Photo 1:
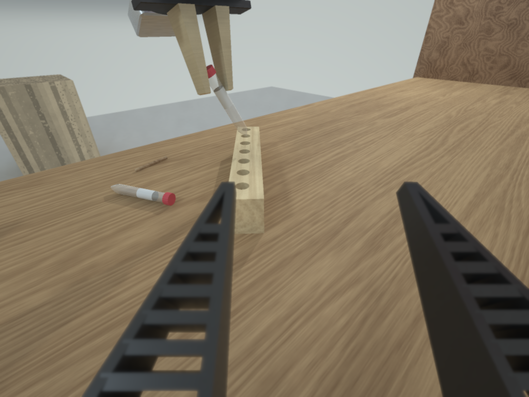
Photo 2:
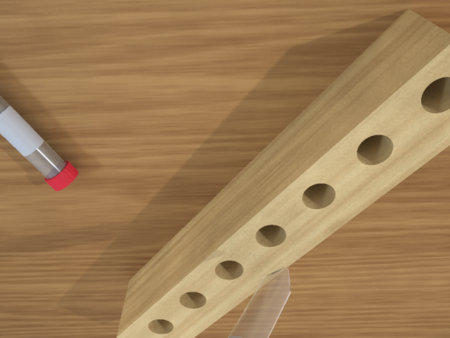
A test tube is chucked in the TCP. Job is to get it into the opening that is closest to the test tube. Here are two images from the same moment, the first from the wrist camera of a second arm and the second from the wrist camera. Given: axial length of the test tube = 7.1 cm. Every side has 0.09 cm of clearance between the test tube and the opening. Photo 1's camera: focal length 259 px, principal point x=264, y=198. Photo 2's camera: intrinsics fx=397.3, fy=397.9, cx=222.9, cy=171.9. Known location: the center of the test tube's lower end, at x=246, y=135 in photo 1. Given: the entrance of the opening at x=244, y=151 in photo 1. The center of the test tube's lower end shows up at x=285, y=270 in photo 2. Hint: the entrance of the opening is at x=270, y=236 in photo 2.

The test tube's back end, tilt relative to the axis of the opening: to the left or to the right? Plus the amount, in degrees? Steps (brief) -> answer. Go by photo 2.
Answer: Tip at x=285, y=270
20 mm back along its center line: x=263, y=311
If it were straight, that would be at x=294, y=322
The difference has a component of 29.5 px to the left
At about 3.38 px/mm, that's 29.5 / 3.38 = 8.7 mm
Its back end leans asin(8.7 / 20) = 26° that way, so its tip points to the right
So: left, 26°

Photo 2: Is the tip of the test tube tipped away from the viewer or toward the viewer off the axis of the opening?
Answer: away
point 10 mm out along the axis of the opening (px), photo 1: x=244, y=142
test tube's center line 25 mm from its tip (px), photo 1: x=233, y=114
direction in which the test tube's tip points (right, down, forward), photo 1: [0.42, 0.62, 0.66]
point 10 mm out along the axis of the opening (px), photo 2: x=273, y=256
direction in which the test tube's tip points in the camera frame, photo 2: [0.46, -0.42, 0.79]
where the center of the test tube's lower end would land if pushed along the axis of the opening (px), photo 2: x=279, y=235
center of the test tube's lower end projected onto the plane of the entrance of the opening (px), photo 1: x=246, y=150
